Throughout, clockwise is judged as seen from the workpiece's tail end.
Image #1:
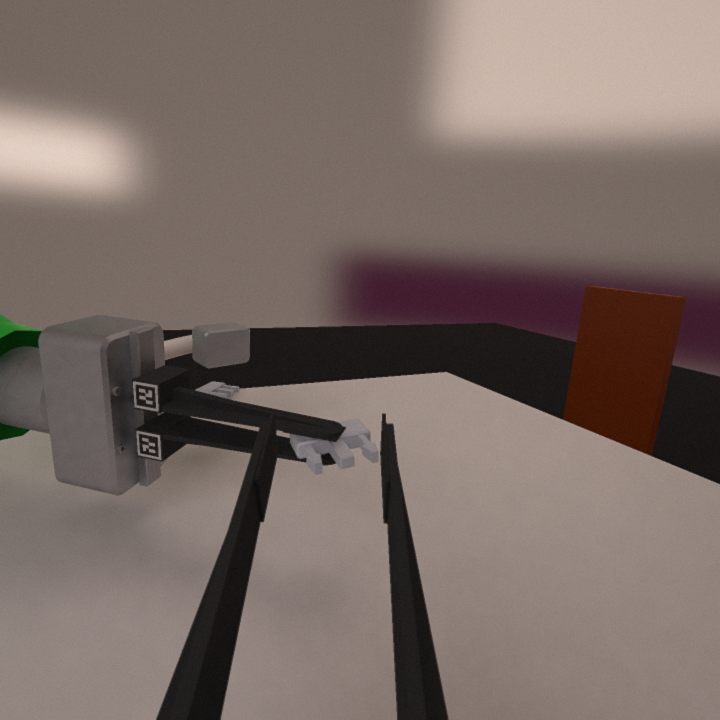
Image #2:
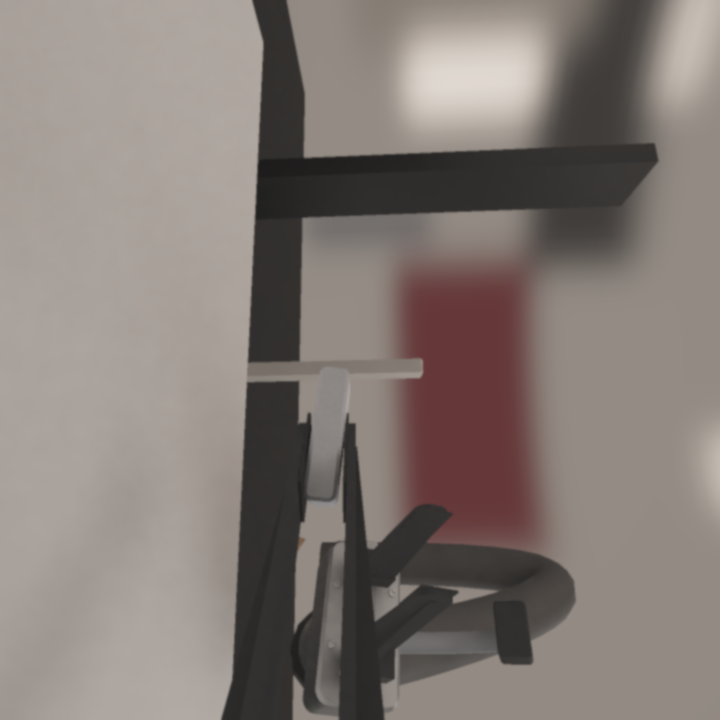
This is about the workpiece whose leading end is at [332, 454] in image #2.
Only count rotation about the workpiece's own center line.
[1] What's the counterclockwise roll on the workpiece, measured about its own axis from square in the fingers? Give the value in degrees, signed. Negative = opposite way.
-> -4.9
